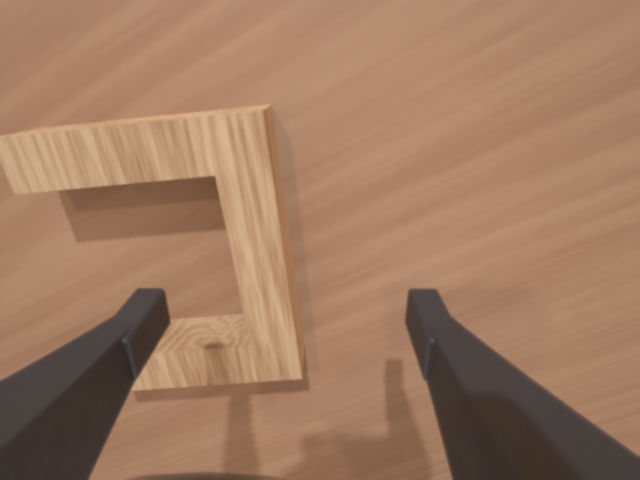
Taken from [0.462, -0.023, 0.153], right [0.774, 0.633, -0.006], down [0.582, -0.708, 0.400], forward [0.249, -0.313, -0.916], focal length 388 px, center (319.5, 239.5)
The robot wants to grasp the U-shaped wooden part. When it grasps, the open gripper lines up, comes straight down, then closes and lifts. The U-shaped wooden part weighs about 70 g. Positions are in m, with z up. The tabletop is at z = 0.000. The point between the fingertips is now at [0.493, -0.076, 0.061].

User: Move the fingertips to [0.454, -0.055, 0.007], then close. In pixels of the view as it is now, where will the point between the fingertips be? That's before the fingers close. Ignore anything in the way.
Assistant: [251, 130]

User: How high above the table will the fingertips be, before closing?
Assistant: 0.007 m

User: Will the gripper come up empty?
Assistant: Yes.

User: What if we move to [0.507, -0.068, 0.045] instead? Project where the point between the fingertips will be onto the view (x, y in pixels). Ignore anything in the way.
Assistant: [340, 286]

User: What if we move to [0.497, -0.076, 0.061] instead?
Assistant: [298, 312]

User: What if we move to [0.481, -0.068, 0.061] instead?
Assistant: [269, 263]

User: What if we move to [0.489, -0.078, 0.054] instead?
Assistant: [273, 291]
